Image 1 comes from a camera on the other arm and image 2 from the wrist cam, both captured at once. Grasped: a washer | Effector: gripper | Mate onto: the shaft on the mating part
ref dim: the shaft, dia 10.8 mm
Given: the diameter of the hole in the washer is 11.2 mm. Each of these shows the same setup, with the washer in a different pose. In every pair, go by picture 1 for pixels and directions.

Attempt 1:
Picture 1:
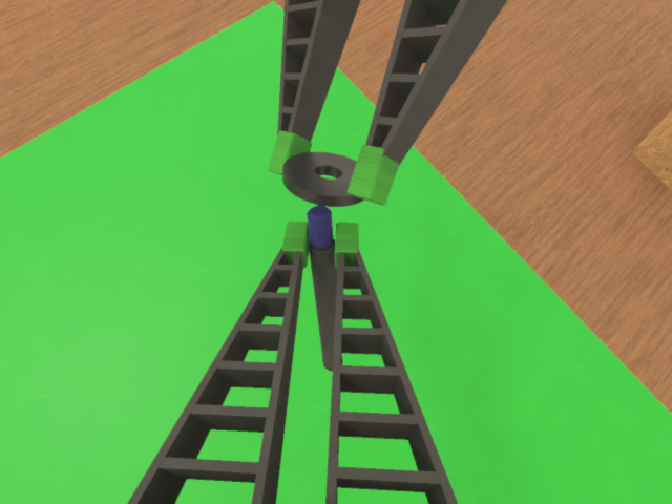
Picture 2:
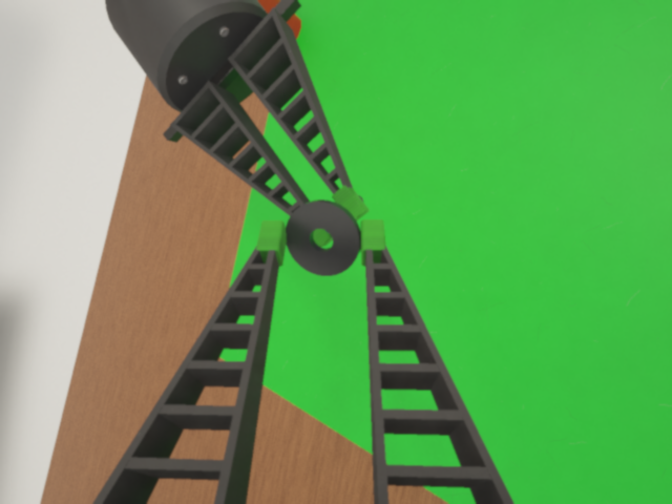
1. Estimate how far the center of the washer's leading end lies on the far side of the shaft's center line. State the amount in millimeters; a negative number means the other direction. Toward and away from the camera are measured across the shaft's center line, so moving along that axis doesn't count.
+1.6
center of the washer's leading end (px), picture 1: [327, 182]
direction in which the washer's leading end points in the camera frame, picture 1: [-0.15, 0.77, 0.62]
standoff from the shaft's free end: 12.3 mm

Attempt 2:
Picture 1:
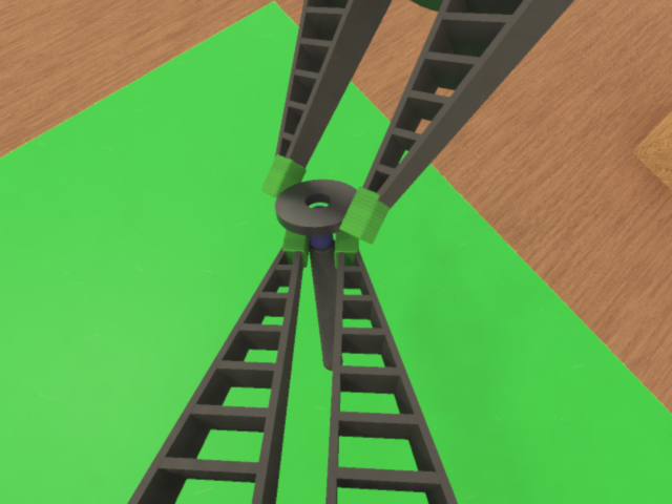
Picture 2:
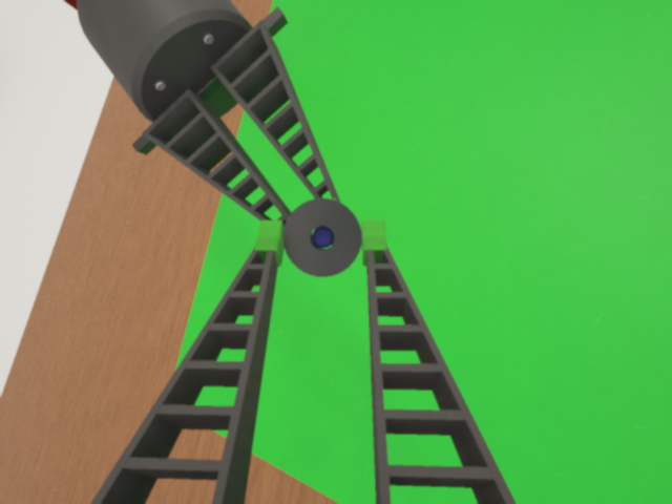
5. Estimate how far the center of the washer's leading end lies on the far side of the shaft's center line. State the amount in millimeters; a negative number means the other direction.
0.0
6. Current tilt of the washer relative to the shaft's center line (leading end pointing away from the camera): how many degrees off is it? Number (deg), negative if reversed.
0.0
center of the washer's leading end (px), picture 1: [318, 210]
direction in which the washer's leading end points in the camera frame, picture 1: [0.05, 0.77, 0.64]
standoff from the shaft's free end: 0.1 mm

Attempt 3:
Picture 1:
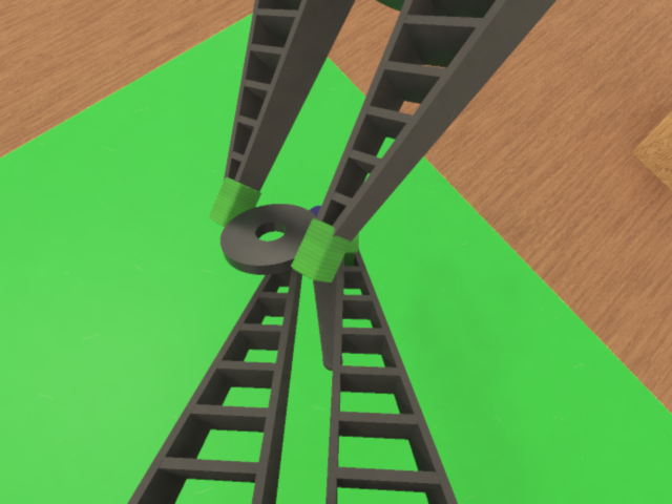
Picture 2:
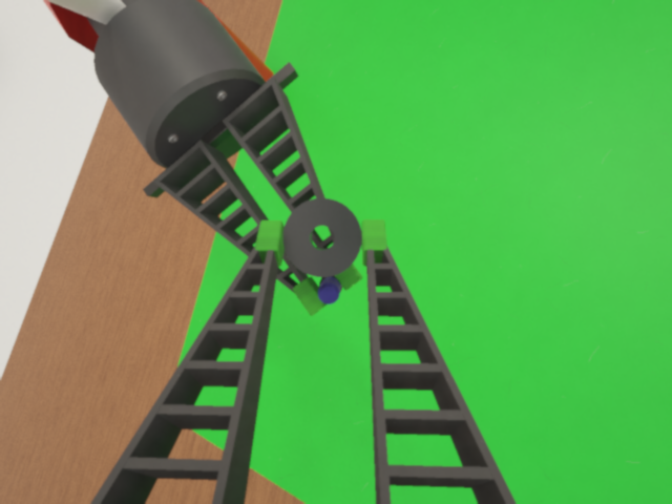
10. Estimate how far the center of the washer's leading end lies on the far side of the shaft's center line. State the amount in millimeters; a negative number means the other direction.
-19.8
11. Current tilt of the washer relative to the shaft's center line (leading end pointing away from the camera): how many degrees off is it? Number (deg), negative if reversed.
0.0
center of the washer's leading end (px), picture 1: [272, 240]
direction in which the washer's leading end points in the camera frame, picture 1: [0.05, 0.77, 0.64]
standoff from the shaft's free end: 2.6 mm

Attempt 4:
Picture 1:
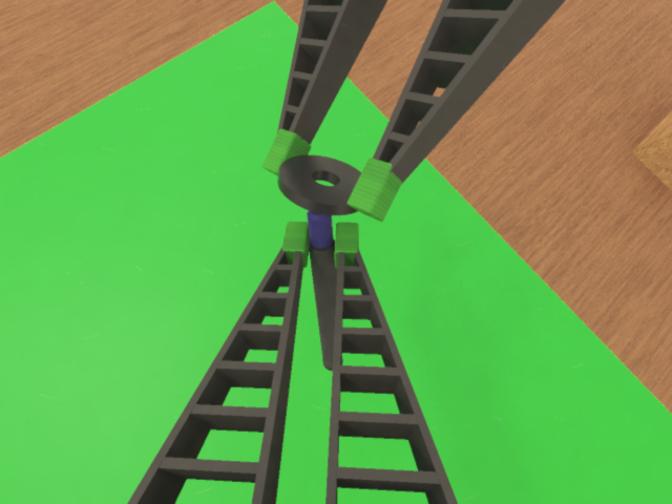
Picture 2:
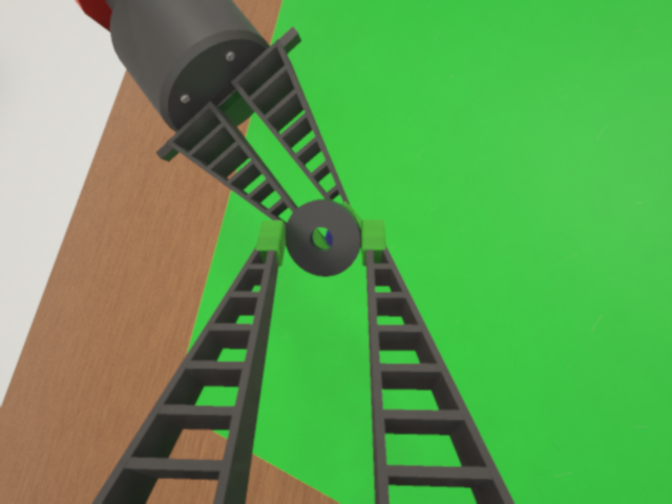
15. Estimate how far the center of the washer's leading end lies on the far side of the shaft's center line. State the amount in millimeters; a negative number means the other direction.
-3.9
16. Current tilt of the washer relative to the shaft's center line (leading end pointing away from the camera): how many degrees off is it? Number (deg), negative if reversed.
+1.4
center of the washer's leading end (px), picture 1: [323, 188]
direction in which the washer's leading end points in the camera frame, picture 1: [-0.22, 0.75, 0.62]
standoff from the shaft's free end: 13.0 mm

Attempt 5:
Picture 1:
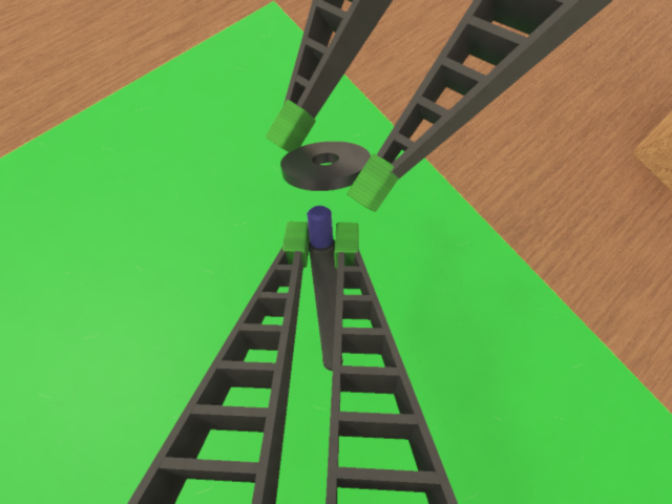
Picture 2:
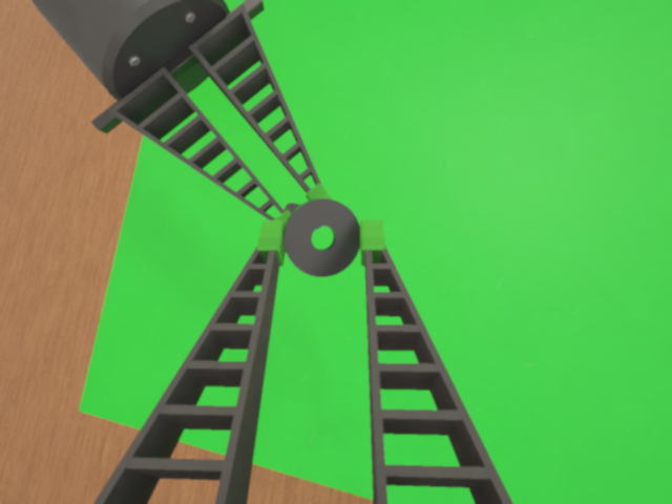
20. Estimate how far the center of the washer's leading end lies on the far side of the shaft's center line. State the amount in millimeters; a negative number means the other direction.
+5.5
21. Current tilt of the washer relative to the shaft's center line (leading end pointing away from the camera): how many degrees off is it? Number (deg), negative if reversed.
-1.7
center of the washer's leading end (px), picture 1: [326, 169]
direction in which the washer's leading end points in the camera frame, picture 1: [0.07, 0.79, 0.61]
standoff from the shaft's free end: 16.1 mm

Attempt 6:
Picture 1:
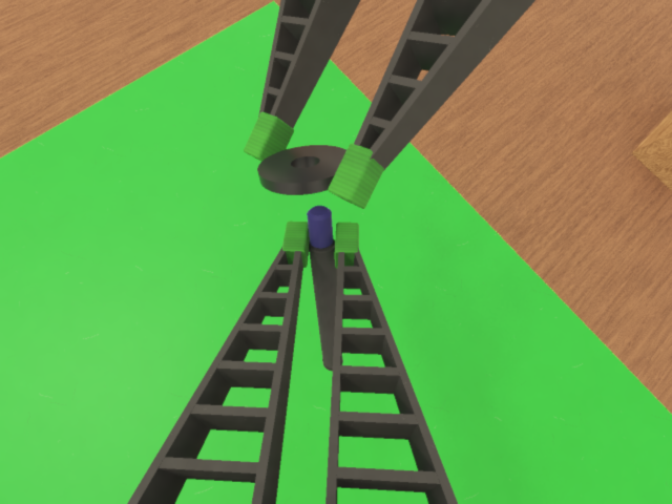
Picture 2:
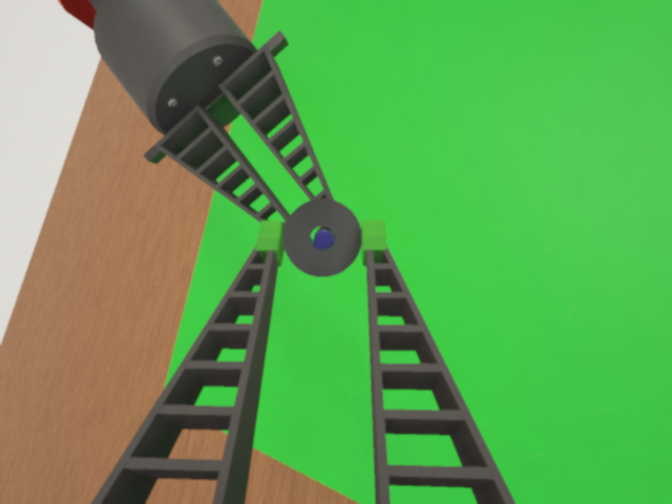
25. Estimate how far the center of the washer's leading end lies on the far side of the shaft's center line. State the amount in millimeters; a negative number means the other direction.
-2.4
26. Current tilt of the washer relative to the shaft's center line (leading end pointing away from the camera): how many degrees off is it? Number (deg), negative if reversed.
-4.6
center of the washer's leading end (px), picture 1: [307, 173]
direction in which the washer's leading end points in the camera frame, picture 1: [0.10, 0.81, 0.57]
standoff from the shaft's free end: 19.2 mm
